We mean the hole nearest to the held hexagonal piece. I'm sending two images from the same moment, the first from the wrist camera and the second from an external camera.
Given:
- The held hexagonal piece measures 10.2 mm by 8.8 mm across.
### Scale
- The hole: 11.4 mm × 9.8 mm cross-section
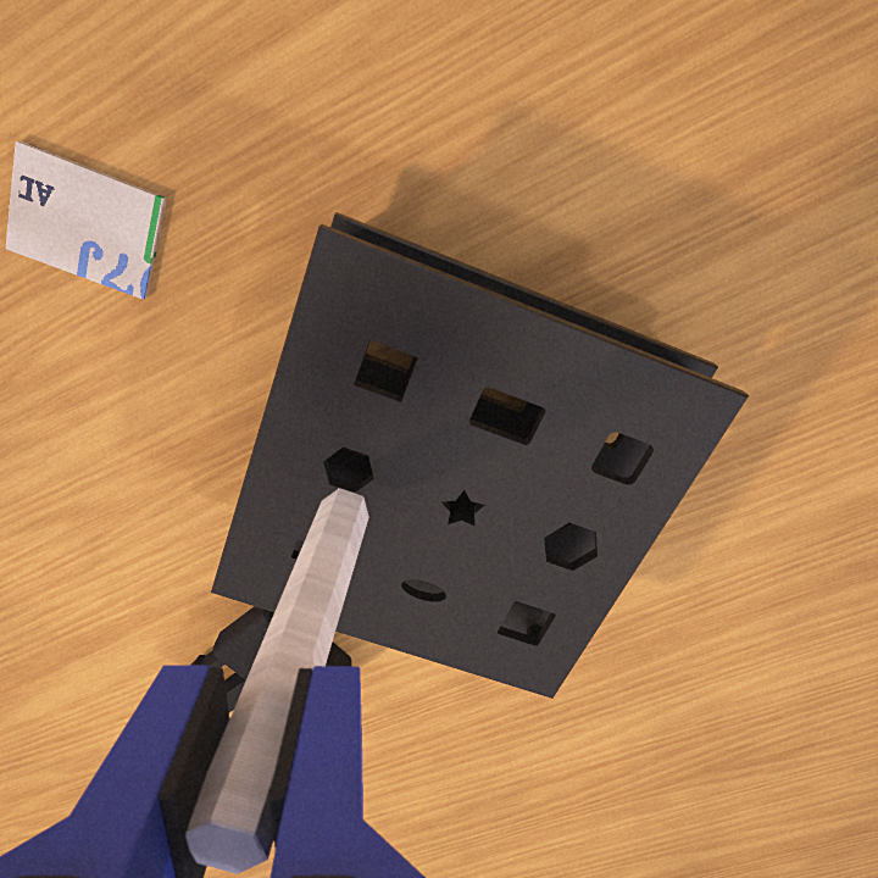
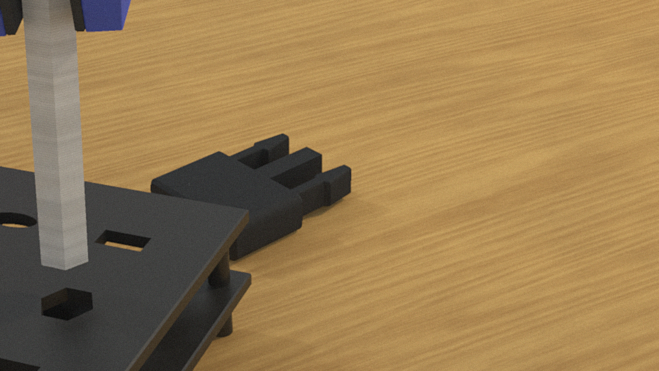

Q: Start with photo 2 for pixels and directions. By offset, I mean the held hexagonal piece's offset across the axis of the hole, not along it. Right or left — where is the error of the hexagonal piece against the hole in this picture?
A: Right
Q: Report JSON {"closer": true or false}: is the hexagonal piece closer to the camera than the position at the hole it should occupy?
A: {"closer": false}
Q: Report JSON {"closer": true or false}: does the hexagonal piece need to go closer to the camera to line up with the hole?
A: {"closer": true}
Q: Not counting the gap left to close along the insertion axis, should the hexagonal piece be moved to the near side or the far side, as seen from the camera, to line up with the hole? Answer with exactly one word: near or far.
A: near
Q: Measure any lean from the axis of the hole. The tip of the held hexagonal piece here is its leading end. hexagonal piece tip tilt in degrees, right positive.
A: -3
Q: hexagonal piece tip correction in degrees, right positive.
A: 3
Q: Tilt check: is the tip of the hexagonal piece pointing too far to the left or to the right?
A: left
